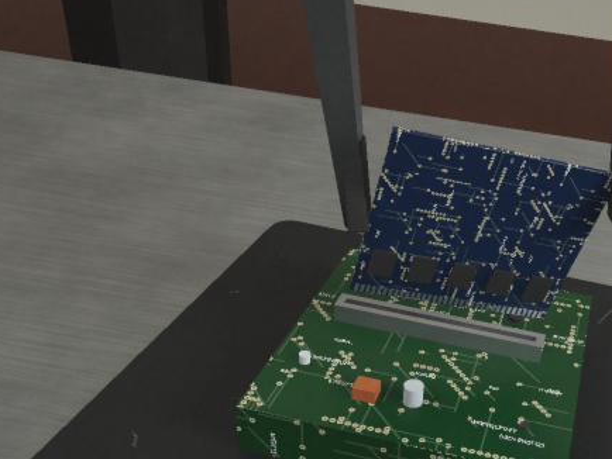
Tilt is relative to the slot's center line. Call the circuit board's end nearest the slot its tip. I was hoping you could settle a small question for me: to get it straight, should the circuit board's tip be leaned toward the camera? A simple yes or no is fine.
Yes
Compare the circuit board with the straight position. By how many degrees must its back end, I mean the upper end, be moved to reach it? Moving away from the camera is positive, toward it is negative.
+12.4°
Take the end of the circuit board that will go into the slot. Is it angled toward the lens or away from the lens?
Away from the lens
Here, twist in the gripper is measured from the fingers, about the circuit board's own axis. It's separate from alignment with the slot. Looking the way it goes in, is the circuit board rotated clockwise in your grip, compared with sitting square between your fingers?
No
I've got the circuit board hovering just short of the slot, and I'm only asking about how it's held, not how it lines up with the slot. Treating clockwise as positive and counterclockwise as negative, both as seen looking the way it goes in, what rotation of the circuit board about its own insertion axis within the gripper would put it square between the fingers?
4.0°
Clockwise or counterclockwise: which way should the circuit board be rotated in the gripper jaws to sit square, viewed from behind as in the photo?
Clockwise
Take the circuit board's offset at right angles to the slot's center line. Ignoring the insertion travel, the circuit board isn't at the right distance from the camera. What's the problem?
It's too close to the camera.
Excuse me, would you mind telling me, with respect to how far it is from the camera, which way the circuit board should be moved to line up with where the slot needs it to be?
Farther from the camera
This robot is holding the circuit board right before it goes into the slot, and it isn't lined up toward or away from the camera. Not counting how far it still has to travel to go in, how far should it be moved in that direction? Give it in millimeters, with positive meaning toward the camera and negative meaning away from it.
-6 mm
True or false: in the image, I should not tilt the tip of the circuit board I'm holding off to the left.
True
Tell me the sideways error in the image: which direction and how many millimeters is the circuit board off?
Right, 3 mm
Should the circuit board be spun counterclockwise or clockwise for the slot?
Clockwise
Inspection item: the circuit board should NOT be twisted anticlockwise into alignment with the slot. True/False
True
